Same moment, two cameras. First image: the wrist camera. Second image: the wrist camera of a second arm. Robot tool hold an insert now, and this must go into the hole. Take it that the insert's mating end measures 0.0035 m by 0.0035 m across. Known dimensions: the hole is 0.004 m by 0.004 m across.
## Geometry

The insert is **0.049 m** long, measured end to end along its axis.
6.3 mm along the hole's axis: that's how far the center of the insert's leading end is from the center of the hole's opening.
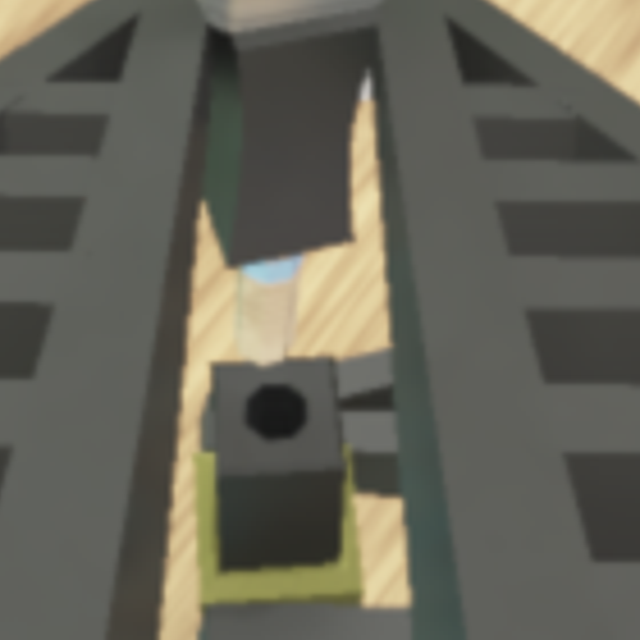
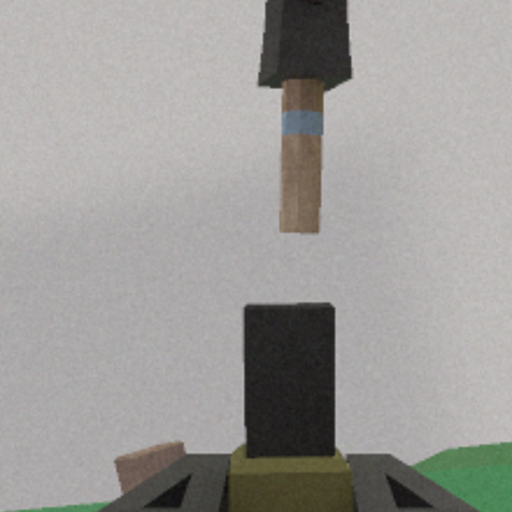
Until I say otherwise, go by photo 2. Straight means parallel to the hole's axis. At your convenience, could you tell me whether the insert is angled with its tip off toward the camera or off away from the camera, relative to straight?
Away
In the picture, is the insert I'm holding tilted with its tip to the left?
Yes
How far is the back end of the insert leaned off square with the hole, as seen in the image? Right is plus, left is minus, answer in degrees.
2°
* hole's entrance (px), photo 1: (276, 410)
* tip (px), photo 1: (263, 340)
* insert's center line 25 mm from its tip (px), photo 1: (285, 58)
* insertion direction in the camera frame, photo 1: [-0.01, 0.66, 0.75]
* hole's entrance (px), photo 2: (286, 303)
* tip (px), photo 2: (299, 232)
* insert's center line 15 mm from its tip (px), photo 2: (304, 55)
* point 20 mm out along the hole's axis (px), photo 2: (285, 71)
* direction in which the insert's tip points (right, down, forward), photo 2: [-0.02, 0.97, 0.26]
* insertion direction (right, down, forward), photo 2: [0.01, 0.98, 0.21]
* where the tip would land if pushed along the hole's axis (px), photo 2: (299, 303)
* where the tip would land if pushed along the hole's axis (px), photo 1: (264, 394)
